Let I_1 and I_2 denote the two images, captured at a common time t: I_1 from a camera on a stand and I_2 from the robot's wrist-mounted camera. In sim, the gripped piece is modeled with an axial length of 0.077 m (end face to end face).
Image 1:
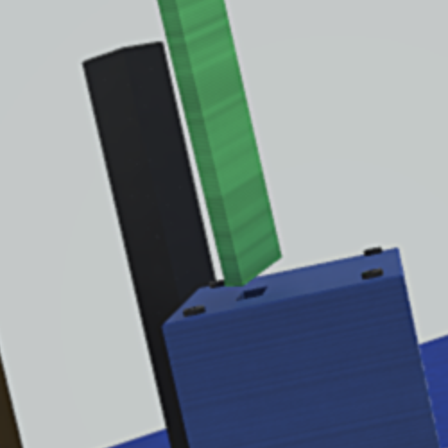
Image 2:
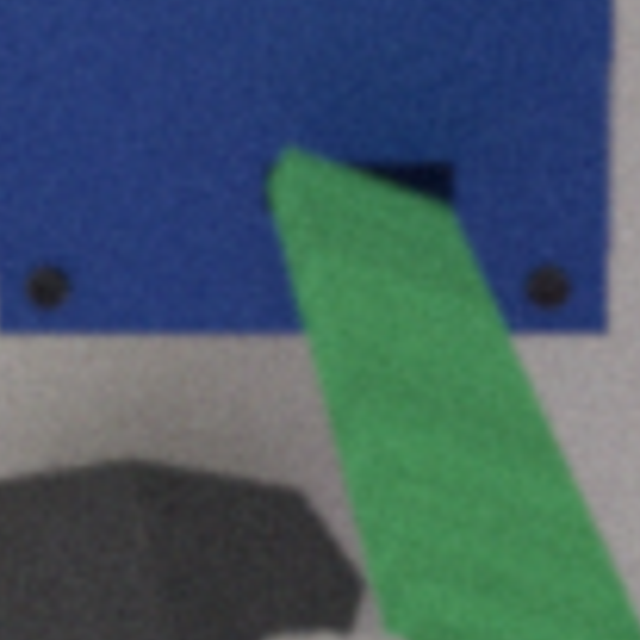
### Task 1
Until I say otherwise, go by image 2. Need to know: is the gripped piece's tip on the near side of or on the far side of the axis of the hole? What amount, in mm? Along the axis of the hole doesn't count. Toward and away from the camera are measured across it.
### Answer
near side, 1.4 mm
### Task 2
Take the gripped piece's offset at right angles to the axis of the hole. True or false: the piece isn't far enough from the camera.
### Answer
True
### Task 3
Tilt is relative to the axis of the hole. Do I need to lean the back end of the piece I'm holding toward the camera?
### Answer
No.
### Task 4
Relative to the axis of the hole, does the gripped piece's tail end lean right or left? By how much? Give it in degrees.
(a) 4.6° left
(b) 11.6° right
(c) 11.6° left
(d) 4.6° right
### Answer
b
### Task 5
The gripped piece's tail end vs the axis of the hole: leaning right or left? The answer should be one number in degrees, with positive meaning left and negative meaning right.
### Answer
-11.6
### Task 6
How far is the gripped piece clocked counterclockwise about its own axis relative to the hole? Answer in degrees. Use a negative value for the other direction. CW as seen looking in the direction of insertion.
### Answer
-27.9
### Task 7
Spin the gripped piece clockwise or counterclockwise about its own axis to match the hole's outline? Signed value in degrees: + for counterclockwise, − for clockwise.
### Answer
27.9
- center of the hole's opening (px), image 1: (251, 293)
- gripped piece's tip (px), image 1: (254, 272)
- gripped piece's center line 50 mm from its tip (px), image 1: (195, 16)
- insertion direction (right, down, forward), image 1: [0.21, 0.97, 0.12]
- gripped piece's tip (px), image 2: (359, 196)
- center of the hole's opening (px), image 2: (359, 190)
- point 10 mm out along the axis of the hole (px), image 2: (354, 246)
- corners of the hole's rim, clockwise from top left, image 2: (262, 165), (454, 164), (455, 215), (265, 216)
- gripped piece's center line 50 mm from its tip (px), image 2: (497, 573)
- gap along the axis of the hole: 3.9 mm
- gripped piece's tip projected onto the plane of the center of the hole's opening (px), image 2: (361, 176)
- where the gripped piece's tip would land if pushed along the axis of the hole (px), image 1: (258, 291)
